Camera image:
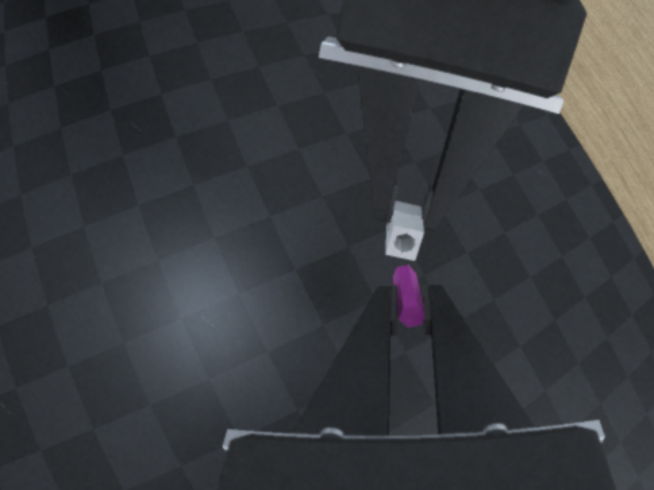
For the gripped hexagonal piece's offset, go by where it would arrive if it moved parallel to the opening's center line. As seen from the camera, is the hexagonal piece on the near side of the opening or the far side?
far

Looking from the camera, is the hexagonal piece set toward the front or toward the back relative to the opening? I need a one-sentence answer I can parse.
It is set toward the back.

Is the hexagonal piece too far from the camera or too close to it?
Too far from the camera, by 6.3 mm.

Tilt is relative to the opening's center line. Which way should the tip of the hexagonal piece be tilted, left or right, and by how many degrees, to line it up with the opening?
Right, 4 degrees

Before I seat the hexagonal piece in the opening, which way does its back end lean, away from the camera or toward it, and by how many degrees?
Toward the camera, by 8 degrees.

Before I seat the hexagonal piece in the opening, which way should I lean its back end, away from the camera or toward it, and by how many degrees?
Away from the camera, by 8 degrees.

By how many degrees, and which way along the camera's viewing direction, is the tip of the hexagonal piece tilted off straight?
8° away from the camera
